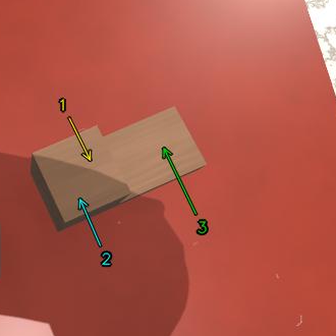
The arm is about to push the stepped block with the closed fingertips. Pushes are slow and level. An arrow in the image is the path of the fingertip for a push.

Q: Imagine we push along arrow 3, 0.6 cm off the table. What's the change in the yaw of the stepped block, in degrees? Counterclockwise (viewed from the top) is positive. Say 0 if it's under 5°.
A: 27
